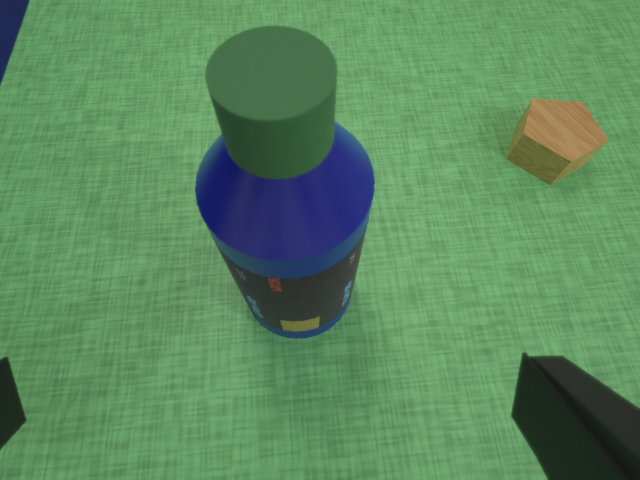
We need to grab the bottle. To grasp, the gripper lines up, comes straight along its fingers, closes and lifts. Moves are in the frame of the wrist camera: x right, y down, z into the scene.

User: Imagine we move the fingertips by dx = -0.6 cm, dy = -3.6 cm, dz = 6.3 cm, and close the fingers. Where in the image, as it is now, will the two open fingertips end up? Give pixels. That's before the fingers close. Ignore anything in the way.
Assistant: (131, 221) and (412, 219)

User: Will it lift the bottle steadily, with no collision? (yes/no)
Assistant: yes

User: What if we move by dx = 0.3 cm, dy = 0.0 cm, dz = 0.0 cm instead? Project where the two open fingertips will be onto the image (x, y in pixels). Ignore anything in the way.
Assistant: (32, 389) and (529, 384)

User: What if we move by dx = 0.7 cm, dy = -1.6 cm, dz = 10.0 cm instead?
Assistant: (200, 270) and (424, 269)

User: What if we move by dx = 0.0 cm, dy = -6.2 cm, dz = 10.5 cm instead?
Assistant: (187, 169) and (406, 168)
